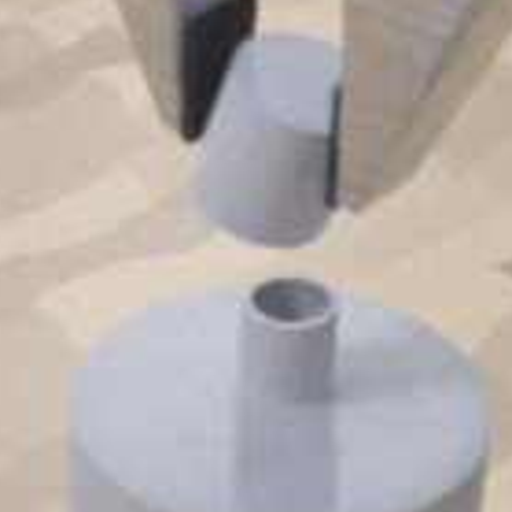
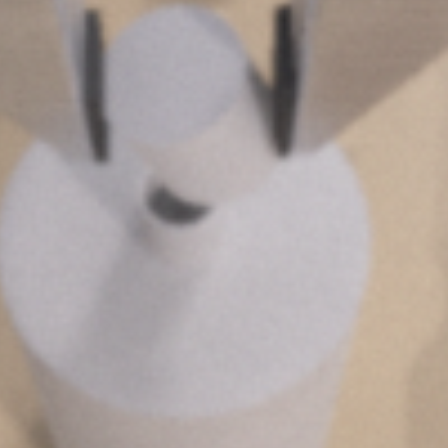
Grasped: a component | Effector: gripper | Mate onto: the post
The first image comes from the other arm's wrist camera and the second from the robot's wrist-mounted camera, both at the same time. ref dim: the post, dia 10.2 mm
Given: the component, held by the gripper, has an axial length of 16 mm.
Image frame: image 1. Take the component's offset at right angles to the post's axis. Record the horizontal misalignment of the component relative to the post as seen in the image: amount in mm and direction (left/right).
4 mm left
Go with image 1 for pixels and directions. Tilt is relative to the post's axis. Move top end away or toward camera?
away
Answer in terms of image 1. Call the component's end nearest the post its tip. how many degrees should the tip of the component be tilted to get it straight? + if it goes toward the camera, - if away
+9°
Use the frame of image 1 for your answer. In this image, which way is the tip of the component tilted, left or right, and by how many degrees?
Left, 15 degrees
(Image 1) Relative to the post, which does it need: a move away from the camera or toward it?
toward
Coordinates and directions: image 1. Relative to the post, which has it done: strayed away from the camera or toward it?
away
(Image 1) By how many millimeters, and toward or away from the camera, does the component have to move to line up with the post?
2 mm toward the camera.
